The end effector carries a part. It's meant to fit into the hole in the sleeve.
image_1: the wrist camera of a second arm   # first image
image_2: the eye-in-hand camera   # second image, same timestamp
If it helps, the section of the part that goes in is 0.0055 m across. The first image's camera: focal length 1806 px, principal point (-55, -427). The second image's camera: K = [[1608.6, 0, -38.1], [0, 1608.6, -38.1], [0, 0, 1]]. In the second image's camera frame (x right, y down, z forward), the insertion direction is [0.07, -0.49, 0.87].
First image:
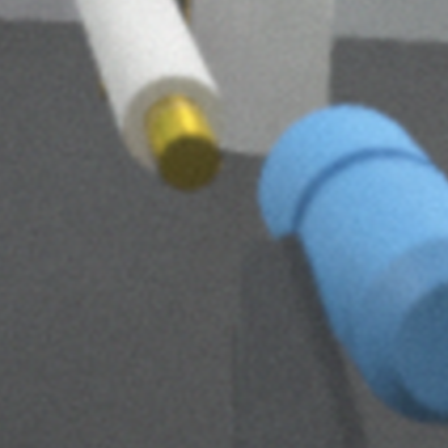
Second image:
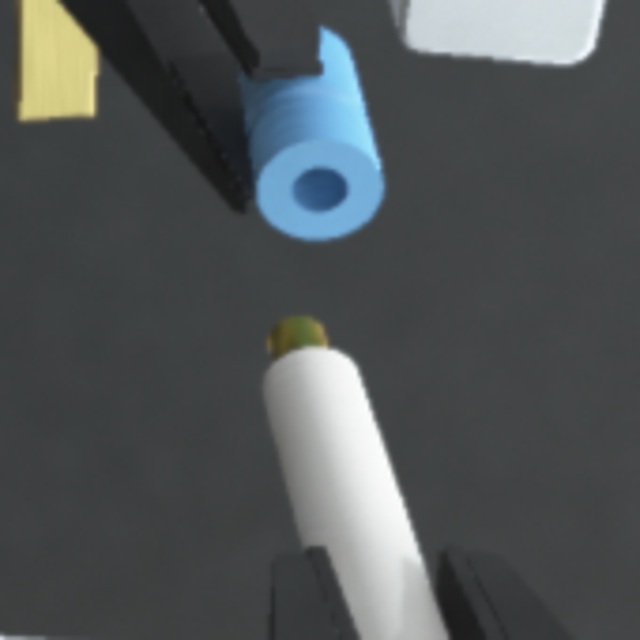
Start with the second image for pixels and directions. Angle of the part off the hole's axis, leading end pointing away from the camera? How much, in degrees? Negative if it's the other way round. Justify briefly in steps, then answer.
Leading end at (295, 336)
30 mm back along its center line: (369, 583)
If it were straight, that would be at (337, 591)
The difference has a component of 3.2 px closer to the camera
At about 8.44 px/mm, that's 3.2 / 8.44 = 0.4 mm
Its tail end leans asin(0.4 / 30) = 1° that way, so its leading end points farther from the camera
So: 1
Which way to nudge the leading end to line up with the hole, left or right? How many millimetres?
Right, 5.0 mm
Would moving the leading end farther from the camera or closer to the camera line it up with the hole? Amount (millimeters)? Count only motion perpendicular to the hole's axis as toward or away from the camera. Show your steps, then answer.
The second image: leading end at (295, 336), hole at (319, 190)
The first image: leading end at (189, 162), hole at (341, 187)
Let g be the gap along the axis, d the offset away from the second image's camera, and s the offset to the right in the second image
s ≈ -5.0 mm
In the second image it looks 13.5 mm out along the axis: 0.62 g + 0.79 d + 0.02 s = 13.5
In the first image it looks -8.7 mm across the axis (right is positive): -0.61 d + 0.79 s = -8.7
Solving: g = 12.0 mm, d = 7.8 mm
So: Closer, 7.8 mm
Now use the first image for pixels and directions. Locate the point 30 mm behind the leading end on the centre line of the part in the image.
(129, 15)
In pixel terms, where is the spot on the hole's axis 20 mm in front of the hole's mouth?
(268, 91)
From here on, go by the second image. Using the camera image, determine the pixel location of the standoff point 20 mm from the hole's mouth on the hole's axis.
(347, 325)
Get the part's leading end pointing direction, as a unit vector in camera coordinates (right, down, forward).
[-0.02, -0.46, 0.89]
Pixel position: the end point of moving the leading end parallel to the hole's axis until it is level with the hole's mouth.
(282, 256)
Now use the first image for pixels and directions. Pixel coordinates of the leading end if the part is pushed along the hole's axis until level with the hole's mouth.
(227, 227)
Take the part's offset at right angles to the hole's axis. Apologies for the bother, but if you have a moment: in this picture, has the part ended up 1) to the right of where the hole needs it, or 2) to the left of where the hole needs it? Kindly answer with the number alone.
2
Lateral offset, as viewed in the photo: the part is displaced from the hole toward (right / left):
Left
